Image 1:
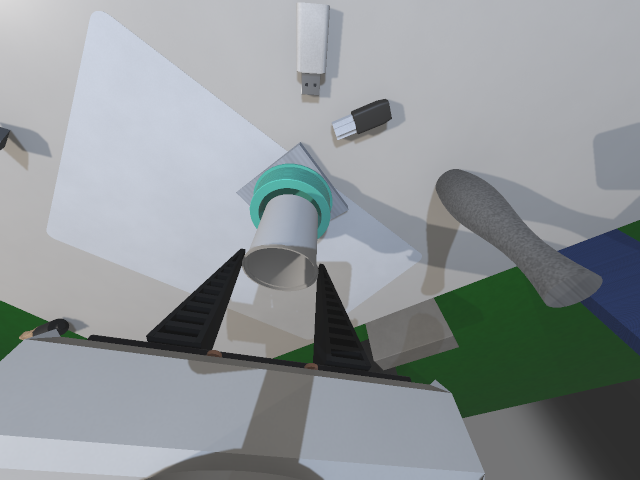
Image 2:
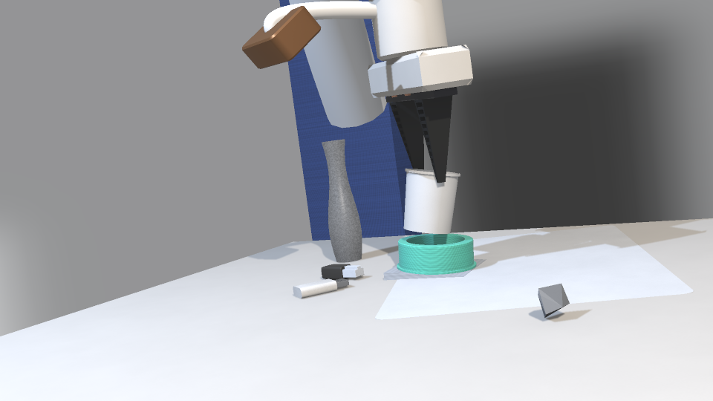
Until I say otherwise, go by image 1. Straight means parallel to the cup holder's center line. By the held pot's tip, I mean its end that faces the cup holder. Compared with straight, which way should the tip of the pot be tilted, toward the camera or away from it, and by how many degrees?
Away from the camera, 8°
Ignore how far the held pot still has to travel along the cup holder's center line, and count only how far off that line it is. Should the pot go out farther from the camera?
Yes
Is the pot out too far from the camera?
No
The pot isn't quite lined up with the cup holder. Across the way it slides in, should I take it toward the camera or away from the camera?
away
